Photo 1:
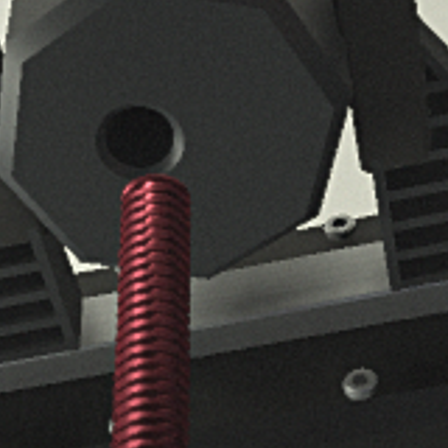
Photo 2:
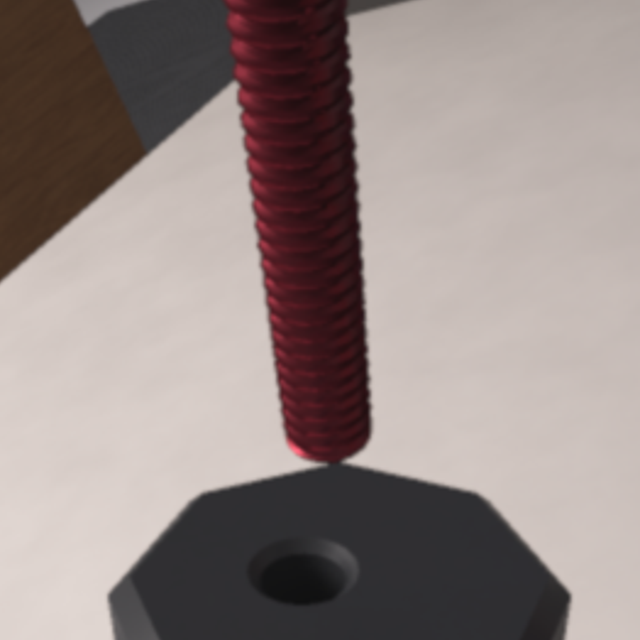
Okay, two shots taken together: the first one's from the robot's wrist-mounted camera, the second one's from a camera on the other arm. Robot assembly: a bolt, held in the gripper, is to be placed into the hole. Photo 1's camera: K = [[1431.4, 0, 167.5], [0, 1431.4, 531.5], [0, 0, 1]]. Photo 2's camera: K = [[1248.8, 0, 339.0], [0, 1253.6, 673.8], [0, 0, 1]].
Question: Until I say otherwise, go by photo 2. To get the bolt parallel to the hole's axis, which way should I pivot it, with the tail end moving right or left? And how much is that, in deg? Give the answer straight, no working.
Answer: 4° right

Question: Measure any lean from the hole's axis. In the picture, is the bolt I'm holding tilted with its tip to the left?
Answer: No

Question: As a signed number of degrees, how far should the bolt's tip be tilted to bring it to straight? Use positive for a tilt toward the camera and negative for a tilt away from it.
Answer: +13°

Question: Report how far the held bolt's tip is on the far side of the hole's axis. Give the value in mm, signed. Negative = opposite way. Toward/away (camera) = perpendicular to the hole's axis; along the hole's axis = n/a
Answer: 1.1

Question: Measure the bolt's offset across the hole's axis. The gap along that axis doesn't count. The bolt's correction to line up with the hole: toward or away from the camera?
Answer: Toward
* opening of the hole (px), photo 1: [139, 142]
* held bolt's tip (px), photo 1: [156, 197]
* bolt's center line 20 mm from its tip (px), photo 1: [152, 340]
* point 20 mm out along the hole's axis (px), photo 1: [136, 241]
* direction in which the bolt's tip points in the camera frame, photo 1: [0.02, -0.87, 0.50]
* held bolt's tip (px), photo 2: [328, 434]
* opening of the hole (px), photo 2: [302, 570]
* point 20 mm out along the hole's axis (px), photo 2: [298, 379]
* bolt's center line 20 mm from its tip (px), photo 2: [309, 238]
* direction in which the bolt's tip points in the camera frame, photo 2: [0.07, 0.57, 0.82]
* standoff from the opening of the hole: 14.0 mm
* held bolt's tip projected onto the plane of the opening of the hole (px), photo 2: [329, 562]
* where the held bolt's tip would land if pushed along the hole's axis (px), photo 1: [157, 129]

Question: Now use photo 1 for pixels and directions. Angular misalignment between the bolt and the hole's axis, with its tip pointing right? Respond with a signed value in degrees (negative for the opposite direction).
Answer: 0

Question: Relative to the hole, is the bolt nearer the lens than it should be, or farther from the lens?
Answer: Nearer

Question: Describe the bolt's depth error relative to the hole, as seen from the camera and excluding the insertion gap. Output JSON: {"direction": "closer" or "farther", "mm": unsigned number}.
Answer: {"direction": "closer", "mm": 1.8}
